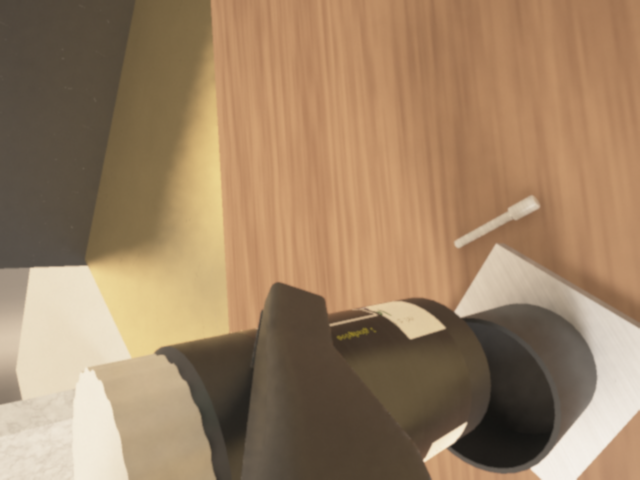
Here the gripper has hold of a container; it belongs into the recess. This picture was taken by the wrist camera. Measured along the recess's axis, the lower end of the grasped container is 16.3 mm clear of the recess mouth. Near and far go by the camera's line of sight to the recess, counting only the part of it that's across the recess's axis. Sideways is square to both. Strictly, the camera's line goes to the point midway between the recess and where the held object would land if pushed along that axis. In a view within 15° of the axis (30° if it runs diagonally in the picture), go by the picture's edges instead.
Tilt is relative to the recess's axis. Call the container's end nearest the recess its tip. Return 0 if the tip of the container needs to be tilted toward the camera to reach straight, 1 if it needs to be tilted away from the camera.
1
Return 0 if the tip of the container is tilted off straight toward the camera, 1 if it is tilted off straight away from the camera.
0
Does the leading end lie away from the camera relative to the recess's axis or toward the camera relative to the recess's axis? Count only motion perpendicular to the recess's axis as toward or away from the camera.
away
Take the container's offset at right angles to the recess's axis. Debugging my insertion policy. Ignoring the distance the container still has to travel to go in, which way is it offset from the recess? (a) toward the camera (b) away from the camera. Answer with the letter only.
b
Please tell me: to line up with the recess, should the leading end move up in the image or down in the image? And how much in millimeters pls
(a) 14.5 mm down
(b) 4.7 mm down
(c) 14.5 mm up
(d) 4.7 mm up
a
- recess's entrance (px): [476, 393]
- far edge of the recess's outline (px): [425, 416]
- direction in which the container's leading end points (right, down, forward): [0.75, -0.03, 0.66]
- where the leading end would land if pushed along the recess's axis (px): [450, 355]
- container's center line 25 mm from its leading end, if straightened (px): [382, 383]
